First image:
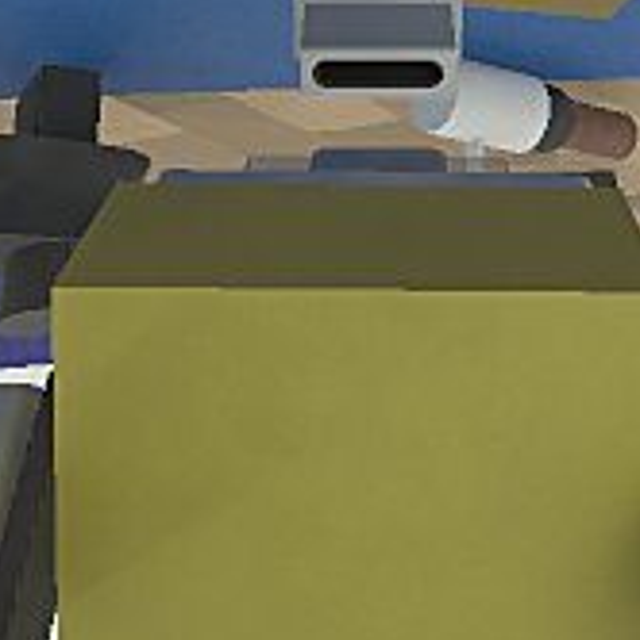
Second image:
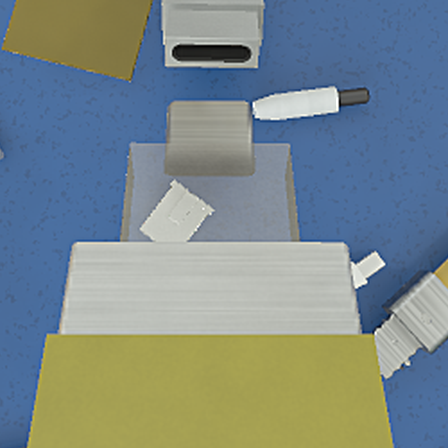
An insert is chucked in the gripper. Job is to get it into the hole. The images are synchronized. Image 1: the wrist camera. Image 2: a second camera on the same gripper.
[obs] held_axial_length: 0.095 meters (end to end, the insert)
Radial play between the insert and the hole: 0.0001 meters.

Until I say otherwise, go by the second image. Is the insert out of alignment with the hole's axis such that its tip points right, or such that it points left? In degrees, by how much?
1° left

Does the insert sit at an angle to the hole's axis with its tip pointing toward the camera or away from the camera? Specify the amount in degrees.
13° toward

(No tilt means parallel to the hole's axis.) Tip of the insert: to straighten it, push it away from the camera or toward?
Away
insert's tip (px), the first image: [378, 159]
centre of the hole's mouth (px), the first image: [378, 73]
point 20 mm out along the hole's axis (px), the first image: [378, 134]
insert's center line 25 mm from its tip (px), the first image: [375, 217]
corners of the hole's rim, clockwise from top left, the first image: [317, 63], [439, 63], [438, 84], [317, 84]
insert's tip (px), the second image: [209, 106]
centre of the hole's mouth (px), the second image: [211, 53]
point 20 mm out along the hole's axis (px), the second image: [210, 90]
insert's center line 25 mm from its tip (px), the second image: [209, 187]
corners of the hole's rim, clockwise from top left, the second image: [174, 46], [248, 47], [248, 60], [175, 59]
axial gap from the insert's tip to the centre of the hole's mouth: 28 mm
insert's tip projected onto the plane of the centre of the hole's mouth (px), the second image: [211, 53]
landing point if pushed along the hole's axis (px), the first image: [378, 73]
